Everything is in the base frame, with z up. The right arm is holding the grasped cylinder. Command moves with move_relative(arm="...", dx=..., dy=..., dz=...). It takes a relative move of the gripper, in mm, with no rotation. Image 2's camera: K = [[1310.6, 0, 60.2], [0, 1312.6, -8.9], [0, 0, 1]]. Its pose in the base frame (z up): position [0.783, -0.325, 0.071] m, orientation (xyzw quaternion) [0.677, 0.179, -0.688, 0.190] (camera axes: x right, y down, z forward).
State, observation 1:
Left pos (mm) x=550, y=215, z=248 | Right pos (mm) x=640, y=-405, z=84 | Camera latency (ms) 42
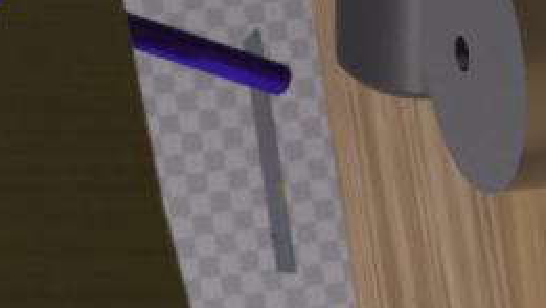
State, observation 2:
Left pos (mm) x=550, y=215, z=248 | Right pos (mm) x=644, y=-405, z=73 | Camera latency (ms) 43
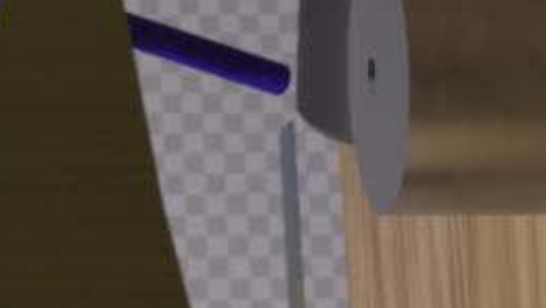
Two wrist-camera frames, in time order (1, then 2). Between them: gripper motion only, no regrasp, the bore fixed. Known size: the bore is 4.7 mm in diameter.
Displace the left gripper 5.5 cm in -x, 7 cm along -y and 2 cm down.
move_relative(arm="left", dx=-55, dy=-70, dz=-20)
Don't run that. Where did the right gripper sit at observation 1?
x=640, y=-405, z=84
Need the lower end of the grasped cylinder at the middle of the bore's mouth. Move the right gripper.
move_relative(arm="right", dx=-2, dy=0, dz=-11)
